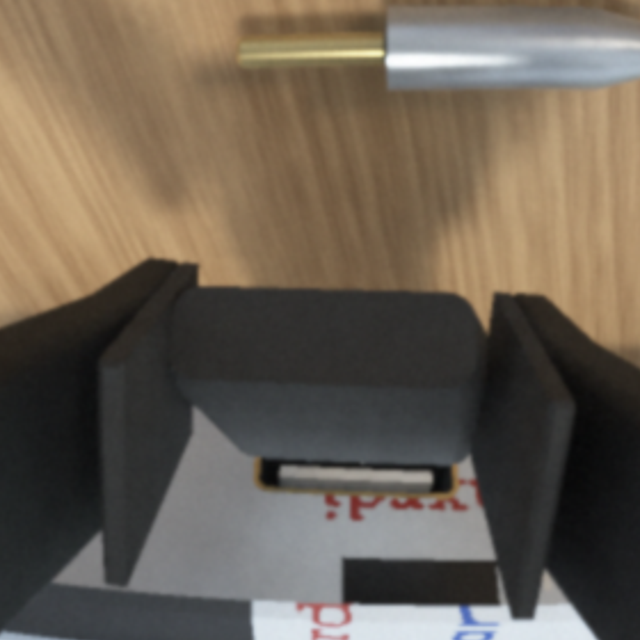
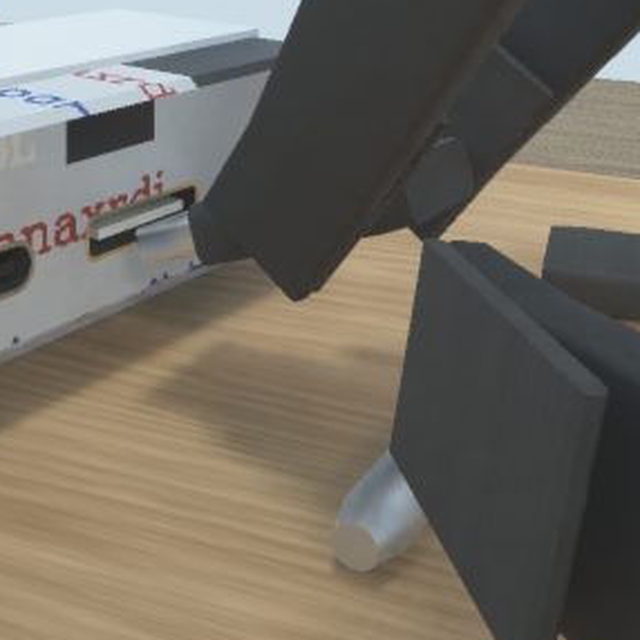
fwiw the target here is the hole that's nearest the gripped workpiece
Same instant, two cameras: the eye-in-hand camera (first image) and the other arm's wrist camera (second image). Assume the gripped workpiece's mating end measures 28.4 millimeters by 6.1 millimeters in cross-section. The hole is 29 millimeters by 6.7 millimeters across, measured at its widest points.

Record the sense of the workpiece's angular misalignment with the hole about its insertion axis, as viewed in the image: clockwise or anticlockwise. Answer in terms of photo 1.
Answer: clockwise
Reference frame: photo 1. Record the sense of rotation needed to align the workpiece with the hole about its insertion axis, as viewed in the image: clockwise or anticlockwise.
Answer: anticlockwise
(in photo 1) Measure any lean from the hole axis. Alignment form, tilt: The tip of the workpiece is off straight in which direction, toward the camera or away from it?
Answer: The tip is off straight by 22° away from the camera.
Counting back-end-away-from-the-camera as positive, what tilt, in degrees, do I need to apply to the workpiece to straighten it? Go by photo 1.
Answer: 22 degrees
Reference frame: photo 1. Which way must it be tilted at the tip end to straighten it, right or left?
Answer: left
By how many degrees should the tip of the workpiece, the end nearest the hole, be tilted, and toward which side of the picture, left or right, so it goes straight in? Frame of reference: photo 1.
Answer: 6° to the left
